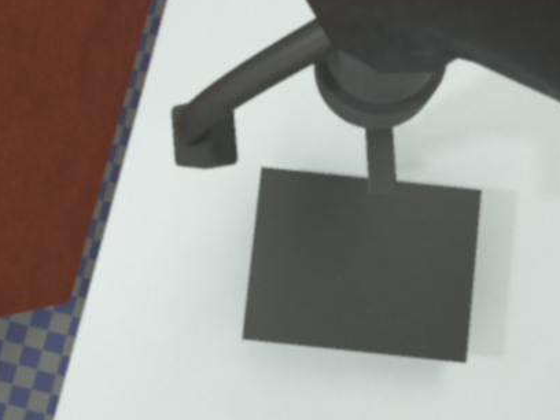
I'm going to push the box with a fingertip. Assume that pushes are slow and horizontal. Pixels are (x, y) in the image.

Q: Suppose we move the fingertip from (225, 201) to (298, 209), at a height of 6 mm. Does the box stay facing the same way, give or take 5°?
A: No.
